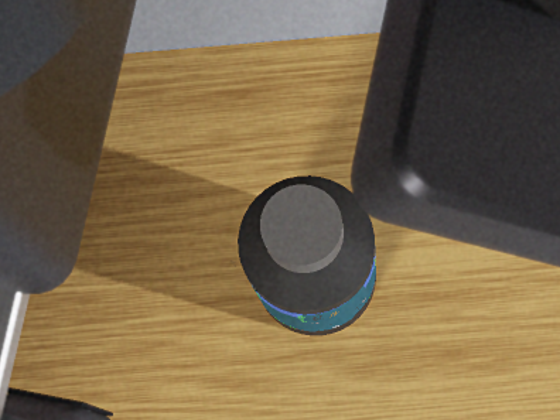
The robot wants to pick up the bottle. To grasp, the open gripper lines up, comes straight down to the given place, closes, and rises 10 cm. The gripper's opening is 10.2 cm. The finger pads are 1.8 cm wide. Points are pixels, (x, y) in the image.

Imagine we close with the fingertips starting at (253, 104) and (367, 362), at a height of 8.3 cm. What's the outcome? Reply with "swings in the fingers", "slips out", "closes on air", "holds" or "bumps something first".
holds
